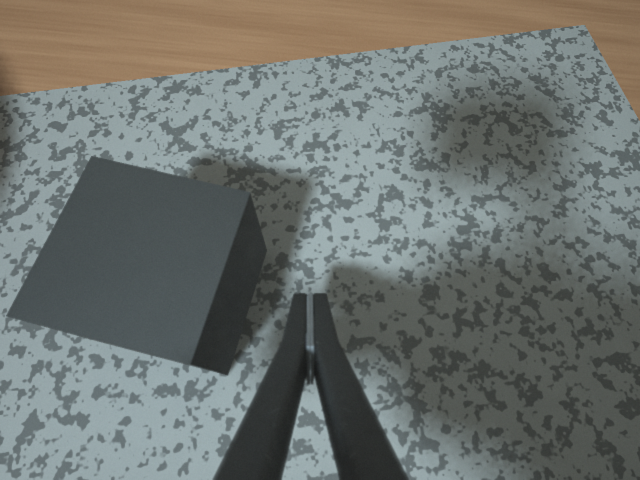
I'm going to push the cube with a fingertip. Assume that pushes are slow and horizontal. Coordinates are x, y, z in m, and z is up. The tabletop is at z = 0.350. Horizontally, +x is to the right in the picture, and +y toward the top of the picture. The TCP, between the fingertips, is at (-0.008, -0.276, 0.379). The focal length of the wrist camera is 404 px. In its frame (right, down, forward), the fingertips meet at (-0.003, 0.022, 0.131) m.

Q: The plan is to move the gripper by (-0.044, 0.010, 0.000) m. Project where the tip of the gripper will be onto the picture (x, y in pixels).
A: (176, 278)

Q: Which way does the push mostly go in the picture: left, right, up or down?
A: left

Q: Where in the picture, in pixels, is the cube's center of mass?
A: (166, 275)

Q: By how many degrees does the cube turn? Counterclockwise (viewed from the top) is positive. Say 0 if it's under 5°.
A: 0

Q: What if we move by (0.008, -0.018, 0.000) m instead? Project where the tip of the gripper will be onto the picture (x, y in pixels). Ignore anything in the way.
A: (336, 366)
